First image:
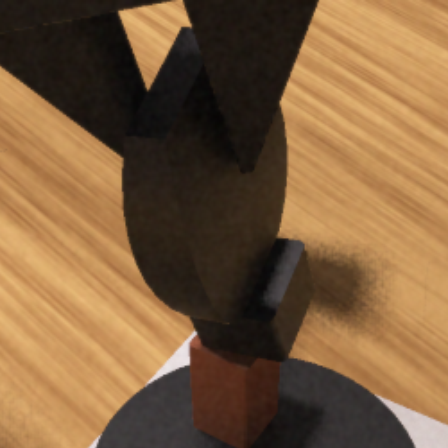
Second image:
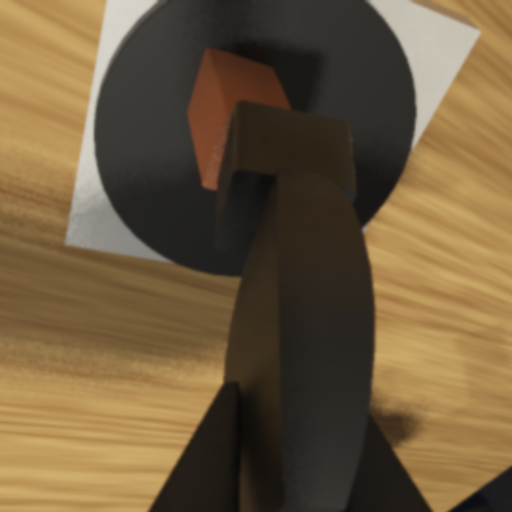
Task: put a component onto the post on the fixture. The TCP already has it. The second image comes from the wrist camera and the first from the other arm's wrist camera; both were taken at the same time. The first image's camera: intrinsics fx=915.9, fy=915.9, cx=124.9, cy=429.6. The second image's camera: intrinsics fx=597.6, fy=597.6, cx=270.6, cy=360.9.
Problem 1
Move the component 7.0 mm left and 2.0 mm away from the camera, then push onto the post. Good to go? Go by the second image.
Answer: Not yet. Tilt the component's rear end 14° right and 10° toward the camera, pivoting on its leading end. Twist it 9° clockwise, as seen from its rear end. Then make that move, and push it straight on.
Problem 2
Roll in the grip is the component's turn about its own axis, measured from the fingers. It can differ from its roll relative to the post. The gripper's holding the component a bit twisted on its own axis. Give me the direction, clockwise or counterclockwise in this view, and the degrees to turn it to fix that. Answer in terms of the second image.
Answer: Counterclockwise, 16°
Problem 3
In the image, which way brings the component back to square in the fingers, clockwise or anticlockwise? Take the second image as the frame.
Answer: anticlockwise
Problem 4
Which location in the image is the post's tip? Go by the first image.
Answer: (235, 336)
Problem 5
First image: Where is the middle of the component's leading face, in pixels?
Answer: (258, 316)
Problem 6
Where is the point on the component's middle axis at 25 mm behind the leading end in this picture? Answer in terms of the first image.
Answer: (239, 265)
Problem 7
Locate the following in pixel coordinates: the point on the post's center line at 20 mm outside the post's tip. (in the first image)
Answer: (235, 285)
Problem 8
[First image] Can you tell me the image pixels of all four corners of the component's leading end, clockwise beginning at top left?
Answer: (232, 272), (317, 286), (285, 364), (199, 346)
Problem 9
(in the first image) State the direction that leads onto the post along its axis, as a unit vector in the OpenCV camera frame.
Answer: [0.09, 0.63, 0.77]
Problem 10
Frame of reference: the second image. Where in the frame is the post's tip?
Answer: (252, 161)
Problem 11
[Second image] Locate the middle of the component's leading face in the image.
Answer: (280, 154)
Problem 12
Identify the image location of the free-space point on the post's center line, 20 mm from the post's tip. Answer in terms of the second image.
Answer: (267, 206)
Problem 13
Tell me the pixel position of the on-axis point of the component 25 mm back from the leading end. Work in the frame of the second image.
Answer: (281, 235)
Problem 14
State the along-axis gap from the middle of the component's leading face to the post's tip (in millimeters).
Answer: 5.2 mm
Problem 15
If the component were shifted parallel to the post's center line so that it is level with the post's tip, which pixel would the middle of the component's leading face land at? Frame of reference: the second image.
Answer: (275, 144)
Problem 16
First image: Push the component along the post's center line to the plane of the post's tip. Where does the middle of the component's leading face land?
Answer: (257, 328)
